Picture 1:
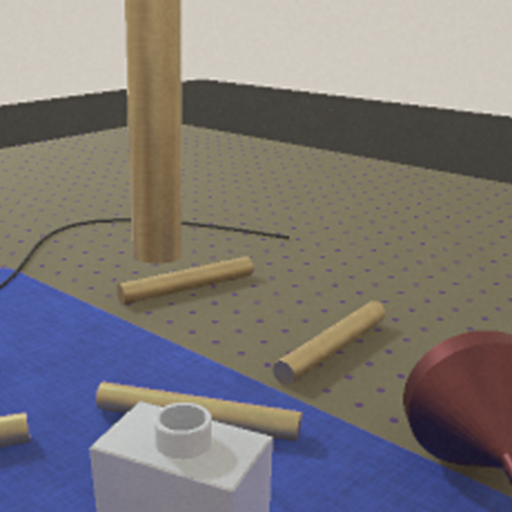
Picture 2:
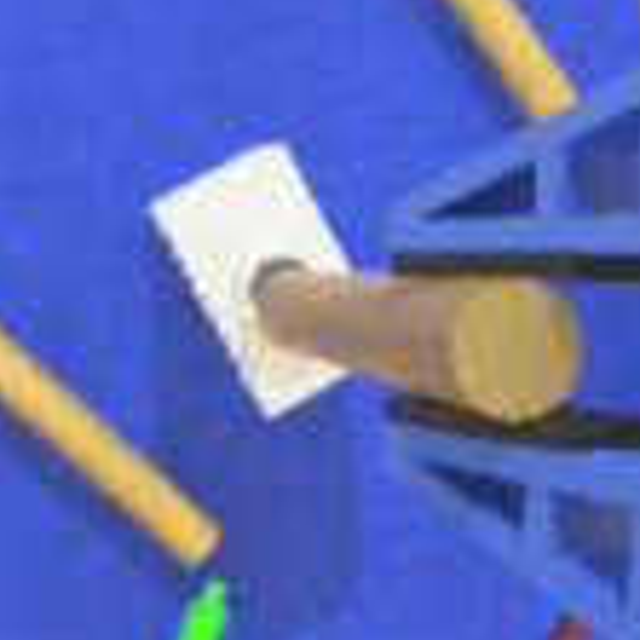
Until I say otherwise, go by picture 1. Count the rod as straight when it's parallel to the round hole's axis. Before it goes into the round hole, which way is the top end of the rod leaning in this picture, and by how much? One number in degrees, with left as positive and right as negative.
-2°

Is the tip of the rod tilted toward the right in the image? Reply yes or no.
no

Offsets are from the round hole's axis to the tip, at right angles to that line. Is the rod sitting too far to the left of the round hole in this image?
Yes

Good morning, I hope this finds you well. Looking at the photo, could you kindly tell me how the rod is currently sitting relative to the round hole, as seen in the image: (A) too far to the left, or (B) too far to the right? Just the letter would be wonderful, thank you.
A

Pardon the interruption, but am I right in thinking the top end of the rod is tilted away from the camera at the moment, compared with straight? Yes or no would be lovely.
Yes

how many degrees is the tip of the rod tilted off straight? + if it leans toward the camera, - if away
+6°

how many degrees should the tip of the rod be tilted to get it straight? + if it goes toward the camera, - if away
-6°
